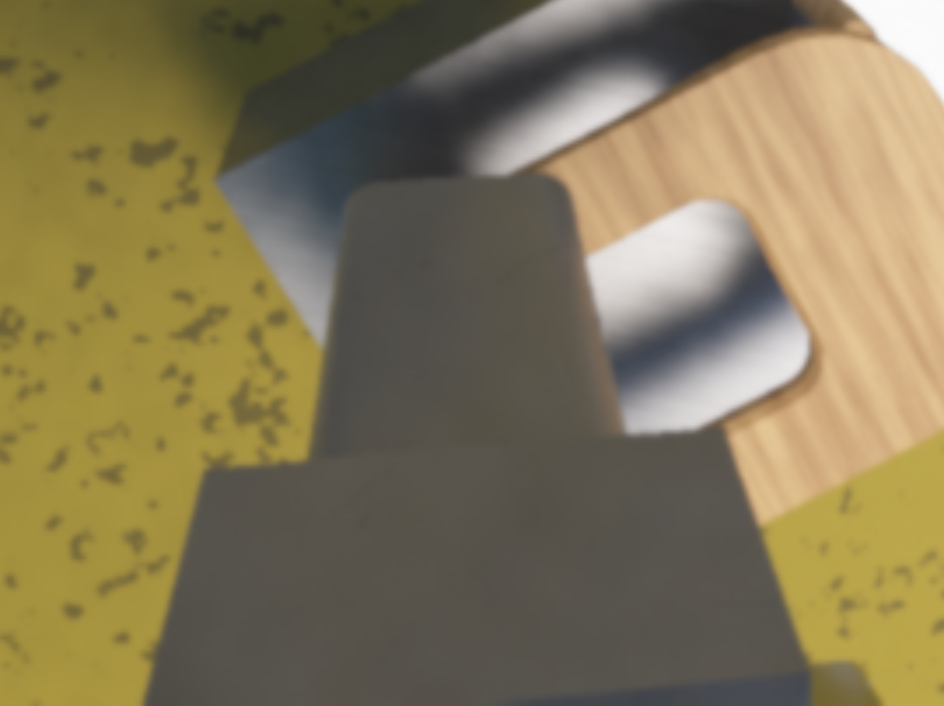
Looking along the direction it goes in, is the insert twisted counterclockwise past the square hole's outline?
No.
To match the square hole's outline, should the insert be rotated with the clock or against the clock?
against
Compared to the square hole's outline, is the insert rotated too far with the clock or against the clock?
with
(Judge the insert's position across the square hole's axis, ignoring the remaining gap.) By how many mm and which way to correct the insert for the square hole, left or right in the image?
22 mm right
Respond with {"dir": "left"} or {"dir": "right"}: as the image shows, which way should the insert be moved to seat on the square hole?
{"dir": "right"}
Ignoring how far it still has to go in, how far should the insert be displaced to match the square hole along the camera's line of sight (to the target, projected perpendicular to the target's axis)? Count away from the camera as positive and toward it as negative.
+12 mm
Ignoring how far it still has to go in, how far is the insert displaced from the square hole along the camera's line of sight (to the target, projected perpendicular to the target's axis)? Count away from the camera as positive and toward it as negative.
-12 mm
